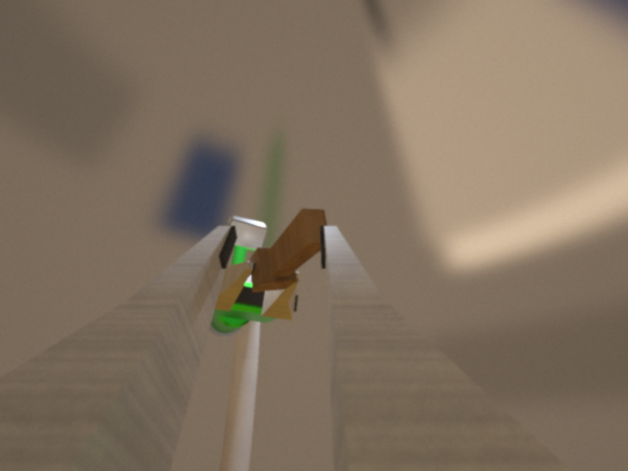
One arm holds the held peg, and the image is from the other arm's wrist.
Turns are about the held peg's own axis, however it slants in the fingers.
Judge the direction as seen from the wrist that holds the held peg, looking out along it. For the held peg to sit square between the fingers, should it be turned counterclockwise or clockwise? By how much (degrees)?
counterclockwise, 15°

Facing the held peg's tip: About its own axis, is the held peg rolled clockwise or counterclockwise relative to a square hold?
counterclockwise

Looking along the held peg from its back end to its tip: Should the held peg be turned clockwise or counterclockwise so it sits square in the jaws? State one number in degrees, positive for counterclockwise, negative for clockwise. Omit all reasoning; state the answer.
+15
